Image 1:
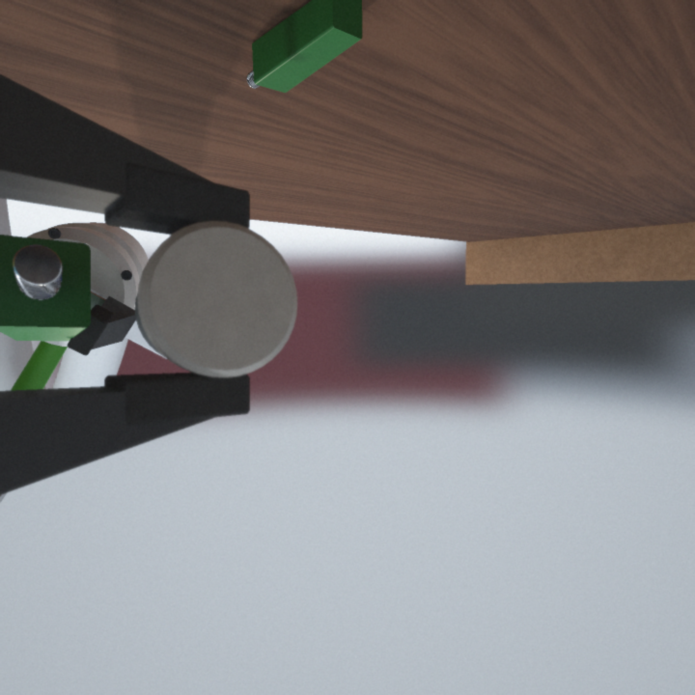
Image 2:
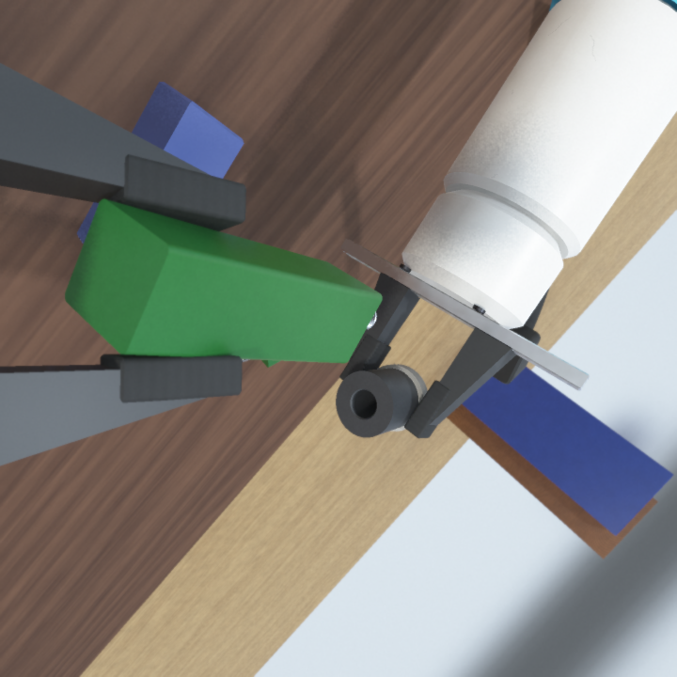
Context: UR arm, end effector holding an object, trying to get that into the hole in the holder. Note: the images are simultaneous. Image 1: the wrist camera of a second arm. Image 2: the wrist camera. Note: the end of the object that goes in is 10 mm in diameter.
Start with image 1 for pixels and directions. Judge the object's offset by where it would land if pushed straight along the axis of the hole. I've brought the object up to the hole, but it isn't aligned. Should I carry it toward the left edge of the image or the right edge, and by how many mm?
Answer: The right edge, 32.7 mm
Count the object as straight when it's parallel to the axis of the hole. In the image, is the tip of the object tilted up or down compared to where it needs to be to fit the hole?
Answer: up
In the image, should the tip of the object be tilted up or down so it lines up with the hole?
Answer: down
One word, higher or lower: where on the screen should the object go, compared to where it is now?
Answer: lower
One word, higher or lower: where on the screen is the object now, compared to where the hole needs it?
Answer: higher
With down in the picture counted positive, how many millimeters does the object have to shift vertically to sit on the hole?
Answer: 10.4 mm
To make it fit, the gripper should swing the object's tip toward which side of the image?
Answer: Left
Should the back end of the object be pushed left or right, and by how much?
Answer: Right, 3.6°
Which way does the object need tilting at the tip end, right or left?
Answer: Left
